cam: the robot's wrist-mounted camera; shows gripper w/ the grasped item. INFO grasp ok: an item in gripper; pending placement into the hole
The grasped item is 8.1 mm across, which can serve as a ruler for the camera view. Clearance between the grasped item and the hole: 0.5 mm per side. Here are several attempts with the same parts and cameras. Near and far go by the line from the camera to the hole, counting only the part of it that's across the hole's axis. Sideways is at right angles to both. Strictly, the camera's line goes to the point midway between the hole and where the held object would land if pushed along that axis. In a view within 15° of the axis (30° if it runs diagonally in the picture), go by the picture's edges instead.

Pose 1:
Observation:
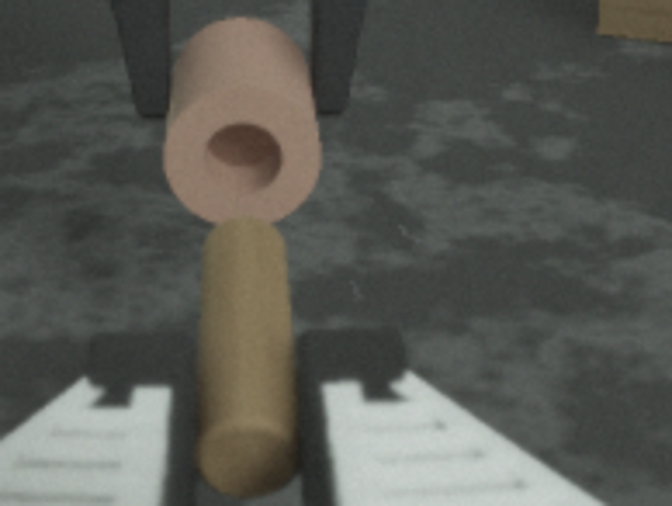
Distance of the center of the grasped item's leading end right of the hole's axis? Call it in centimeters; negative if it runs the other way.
0.00
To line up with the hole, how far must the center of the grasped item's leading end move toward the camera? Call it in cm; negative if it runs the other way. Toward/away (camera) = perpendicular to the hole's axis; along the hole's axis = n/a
0.00
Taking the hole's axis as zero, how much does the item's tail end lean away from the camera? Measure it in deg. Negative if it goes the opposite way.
0
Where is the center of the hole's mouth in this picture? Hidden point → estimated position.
[242, 159]
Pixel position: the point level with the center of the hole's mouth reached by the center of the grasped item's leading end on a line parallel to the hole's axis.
[242, 159]

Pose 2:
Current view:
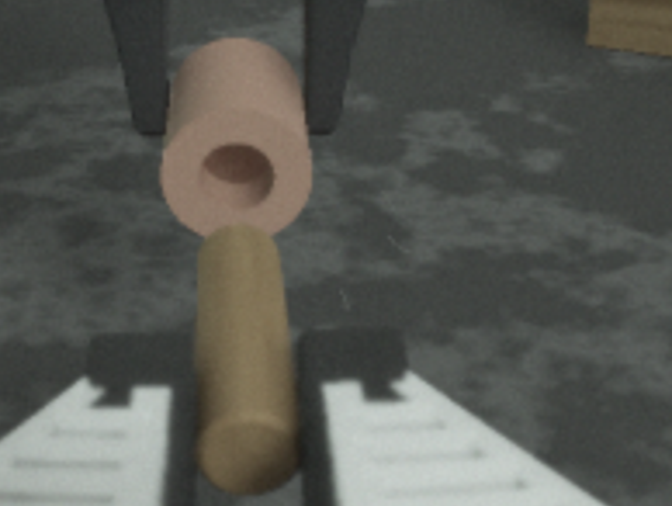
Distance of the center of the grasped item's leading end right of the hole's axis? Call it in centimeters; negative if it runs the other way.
0.01
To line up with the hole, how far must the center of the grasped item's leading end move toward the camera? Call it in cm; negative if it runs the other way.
-0.37
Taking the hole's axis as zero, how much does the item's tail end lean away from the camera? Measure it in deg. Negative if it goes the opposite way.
-3
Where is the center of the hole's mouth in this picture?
[236, 177]
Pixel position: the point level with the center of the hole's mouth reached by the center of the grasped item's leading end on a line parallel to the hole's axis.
[237, 149]

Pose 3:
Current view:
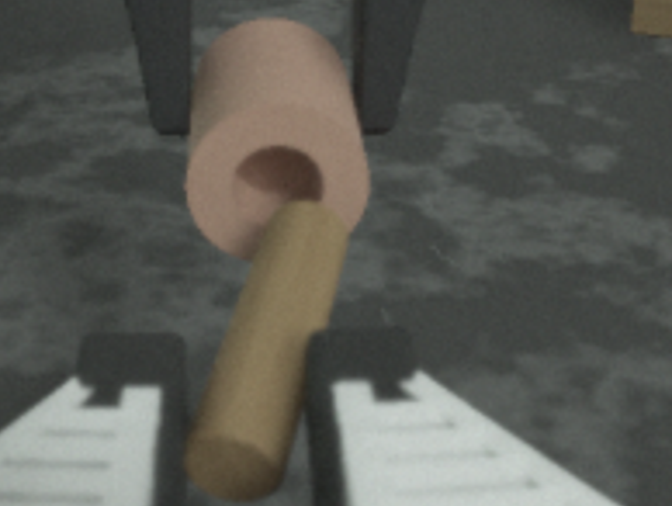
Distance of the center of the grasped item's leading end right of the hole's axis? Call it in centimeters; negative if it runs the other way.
0.25
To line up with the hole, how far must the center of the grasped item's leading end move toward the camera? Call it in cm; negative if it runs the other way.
0.42
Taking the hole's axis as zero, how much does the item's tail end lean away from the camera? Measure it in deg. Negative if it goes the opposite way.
3
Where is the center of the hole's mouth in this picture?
[277, 187]
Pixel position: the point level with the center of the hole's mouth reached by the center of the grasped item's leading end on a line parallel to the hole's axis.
[306, 221]

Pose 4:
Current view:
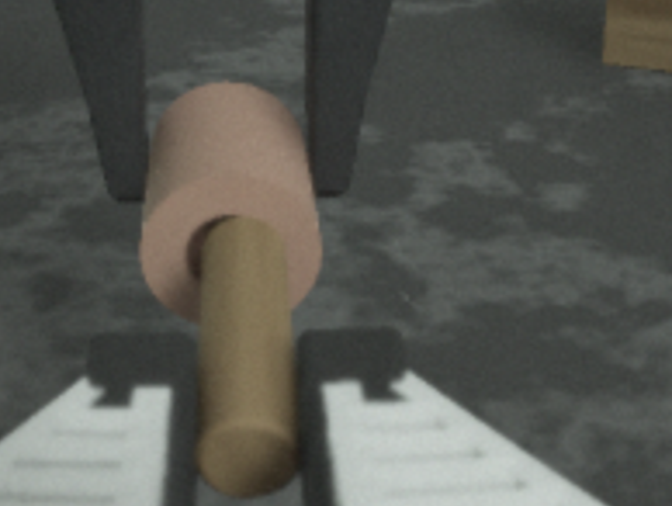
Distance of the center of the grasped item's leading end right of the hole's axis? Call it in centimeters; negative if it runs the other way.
0.13
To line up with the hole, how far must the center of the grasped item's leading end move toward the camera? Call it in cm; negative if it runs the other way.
-0.06
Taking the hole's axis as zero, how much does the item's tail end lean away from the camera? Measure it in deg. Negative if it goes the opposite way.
0
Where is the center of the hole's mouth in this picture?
[231, 254]
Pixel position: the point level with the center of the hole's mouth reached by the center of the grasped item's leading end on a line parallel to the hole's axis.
[244, 249]

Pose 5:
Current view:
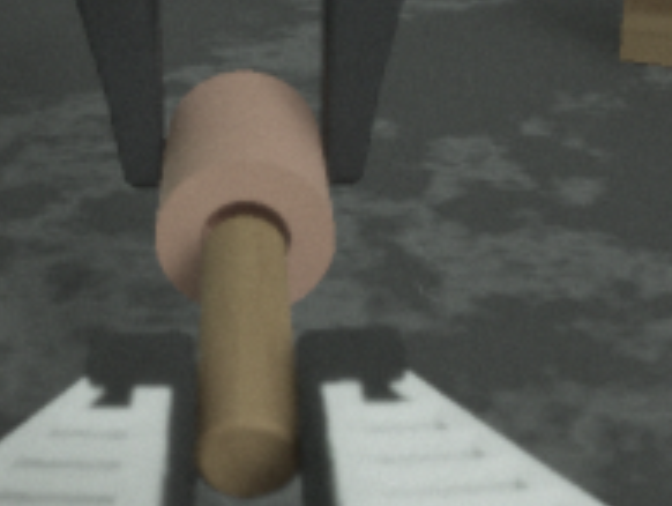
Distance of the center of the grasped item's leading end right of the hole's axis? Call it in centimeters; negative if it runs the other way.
-0.01
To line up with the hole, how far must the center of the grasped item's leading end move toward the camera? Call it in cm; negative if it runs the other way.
-0.01
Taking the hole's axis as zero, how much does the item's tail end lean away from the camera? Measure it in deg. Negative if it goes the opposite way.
0
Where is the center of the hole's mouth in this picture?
[245, 240]
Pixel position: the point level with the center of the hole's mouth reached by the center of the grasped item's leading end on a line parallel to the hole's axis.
[244, 239]

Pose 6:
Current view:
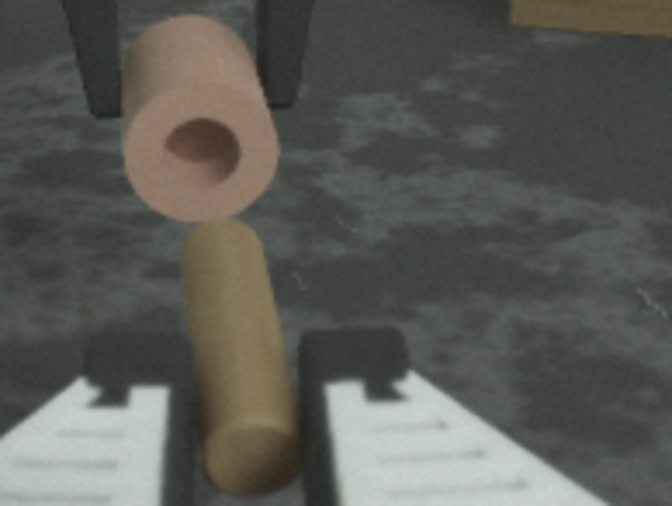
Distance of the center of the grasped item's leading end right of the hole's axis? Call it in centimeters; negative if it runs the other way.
0.01
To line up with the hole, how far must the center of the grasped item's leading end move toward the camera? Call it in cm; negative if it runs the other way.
0.00
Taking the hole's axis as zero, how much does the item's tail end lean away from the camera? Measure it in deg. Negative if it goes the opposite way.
0
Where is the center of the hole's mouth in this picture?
[201, 153]
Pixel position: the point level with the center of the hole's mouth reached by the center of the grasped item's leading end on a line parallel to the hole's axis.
[202, 153]

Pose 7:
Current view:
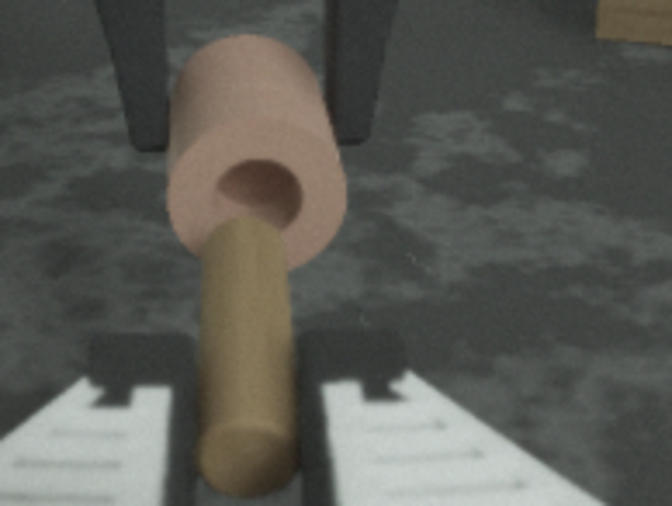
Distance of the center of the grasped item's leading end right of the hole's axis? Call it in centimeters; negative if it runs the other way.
-0.19
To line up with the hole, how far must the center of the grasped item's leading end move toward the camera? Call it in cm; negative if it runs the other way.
0.37
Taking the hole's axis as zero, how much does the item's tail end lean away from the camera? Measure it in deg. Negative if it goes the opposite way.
0
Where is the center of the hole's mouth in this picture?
[257, 199]
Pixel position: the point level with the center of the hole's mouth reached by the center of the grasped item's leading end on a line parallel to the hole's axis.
[242, 233]

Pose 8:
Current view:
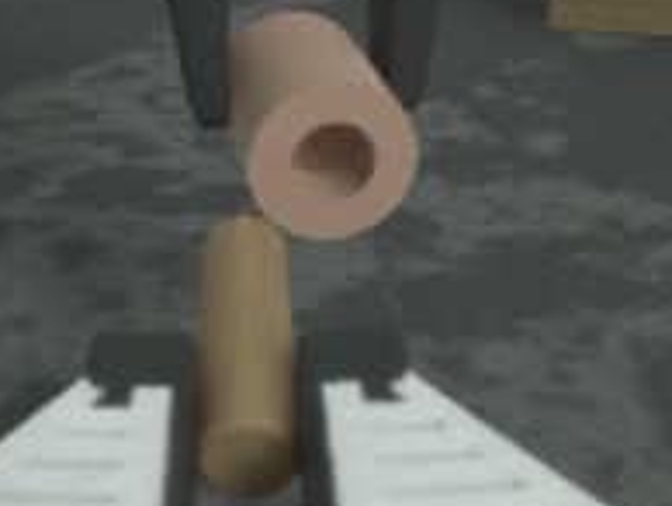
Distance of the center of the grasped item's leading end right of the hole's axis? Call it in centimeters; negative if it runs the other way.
-1.17
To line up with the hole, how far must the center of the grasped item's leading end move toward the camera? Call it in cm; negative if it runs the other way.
0.17
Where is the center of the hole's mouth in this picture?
[333, 162]
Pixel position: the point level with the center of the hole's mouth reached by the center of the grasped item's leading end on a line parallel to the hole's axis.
[234, 219]
